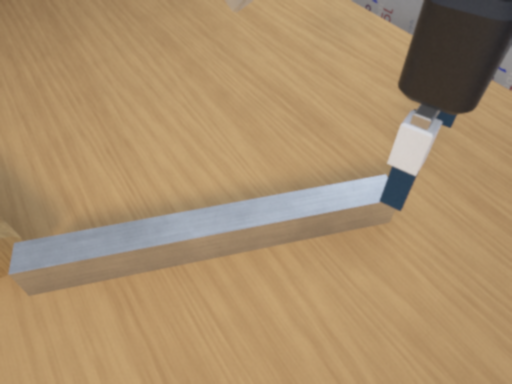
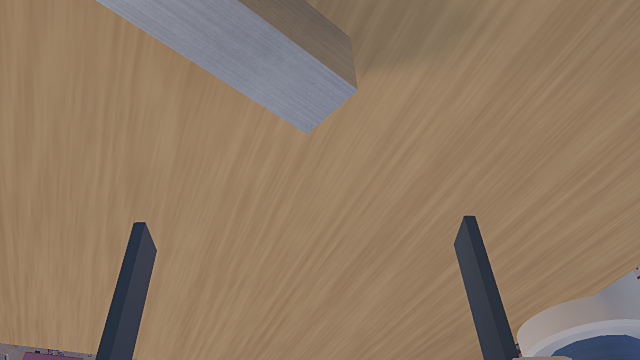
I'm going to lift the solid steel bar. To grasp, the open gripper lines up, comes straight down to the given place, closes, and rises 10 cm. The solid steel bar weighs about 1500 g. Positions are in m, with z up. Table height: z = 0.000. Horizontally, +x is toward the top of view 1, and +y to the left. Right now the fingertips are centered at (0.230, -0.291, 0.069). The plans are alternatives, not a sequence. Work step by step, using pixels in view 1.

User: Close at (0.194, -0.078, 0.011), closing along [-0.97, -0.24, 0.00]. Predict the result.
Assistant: Open fingertips: (100, 210) and (99, 315)
Their height above the table: 0.011 m
Way in: clear.
The fingers overlap it by 0.019 m from their tips.
Width at the pads: 0.023 m
Once gripped, the pads press on it head-on.
Weight: about 1500 g
Center of mass: (217, 231), 0.083 m horizontally from the middle of where it's gripped
That's more twist than the pads can resist.
Answer: It swings in the fingers, since they grip too far from its center of mass.

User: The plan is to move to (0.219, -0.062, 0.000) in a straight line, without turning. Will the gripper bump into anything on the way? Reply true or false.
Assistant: Path of the gripper's tip: (418, 161) to (92, 235)
Height above the table: 0.069 m to 0.000 m
After 0.142 m, a finger hits the solid steel bar at (162, 245).
Answer: true

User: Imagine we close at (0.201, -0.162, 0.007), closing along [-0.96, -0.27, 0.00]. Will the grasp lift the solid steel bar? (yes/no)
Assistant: Open fingertips: (209, 206) and (235, 306)
Their height above the table: 0.007 m
Way in: clear.
The fingers overlap it by 0.023 m from their tips.
Width at the pads: 0.023 m
Once gripped, the pads press on it head-on.
Weight: about 1500 g
Center of mass: (217, 231), 0.000 m horizontally from the middle of where it's gripped
The pads can hold that.
Answer: yes

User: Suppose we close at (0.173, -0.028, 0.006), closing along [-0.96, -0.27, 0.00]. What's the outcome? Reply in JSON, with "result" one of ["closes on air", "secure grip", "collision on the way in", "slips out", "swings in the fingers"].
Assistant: Open fingertips: (25, 237) and (13, 351)
Their height above the table: 0.006 m
Way in: a finger hits the rod at (4, 224).
Answer: {"result": "collision on the way in"}

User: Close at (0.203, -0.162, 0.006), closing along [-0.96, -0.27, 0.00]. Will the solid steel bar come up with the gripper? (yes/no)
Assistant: Open fingertips: (209, 204) and (236, 303)
Their height above the table: 0.006 m
Way in: clear.
The fingers overlap it by 0.024 m from their tips.
Width at the pads: 0.023 m
Once gripped, the pads press on it head-on.
Weight: about 1500 g
Center of mass: (217, 231), 0.001 m horizontally from the middle of where it's gripped
The pads can hold that.
Answer: yes
